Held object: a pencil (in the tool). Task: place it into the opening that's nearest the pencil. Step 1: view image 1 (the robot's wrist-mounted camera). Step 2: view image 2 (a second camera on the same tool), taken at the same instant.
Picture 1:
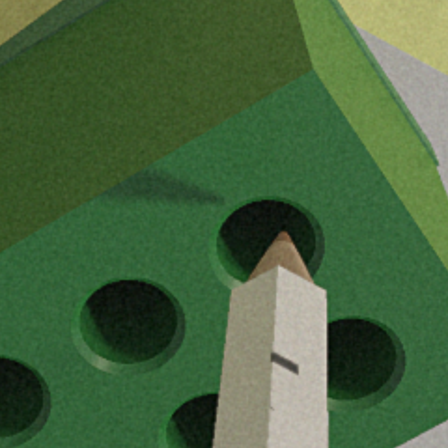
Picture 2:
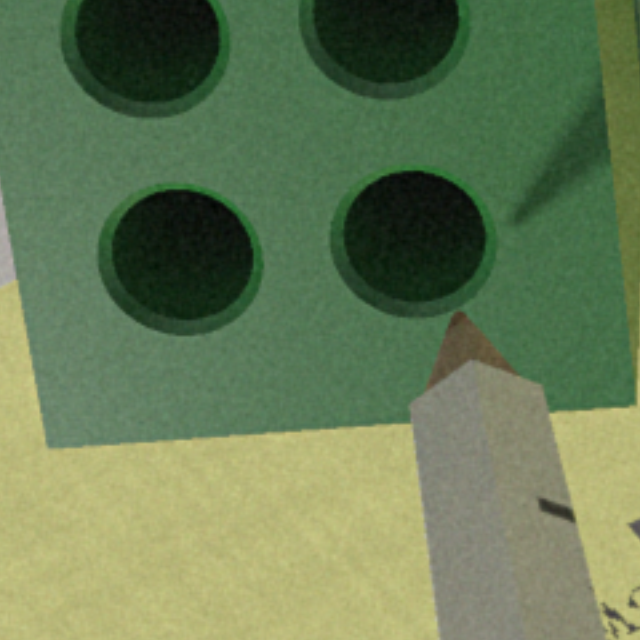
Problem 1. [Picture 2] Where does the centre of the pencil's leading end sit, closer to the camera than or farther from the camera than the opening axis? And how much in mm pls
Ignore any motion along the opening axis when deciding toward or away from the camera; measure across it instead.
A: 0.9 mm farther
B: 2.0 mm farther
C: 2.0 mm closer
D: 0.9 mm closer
B

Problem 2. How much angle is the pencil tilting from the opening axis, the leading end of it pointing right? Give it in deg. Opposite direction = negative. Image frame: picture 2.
-8.4

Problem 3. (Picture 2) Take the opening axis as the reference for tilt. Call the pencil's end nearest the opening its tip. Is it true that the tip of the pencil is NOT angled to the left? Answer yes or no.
no

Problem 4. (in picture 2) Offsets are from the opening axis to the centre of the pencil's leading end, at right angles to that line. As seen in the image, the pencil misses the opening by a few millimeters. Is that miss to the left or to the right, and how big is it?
To the right, 4.1 mm

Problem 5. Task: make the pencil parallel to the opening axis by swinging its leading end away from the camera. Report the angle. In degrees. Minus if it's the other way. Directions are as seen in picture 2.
-5.3
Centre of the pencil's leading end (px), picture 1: [283, 236]
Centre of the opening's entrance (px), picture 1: [266, 248]
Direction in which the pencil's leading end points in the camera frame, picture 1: [0.10, -0.26, 0.96]
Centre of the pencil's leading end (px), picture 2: [458, 317]
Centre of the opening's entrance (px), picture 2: [413, 241]
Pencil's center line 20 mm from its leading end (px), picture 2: [484, 451]
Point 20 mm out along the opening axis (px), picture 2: [377, 381]
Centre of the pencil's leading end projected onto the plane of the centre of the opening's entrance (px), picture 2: [465, 281]
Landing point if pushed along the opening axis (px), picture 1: [277, 207]

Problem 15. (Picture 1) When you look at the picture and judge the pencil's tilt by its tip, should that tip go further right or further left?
The tip should go further left.

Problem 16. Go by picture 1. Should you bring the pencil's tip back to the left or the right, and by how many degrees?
The left, 5.7°
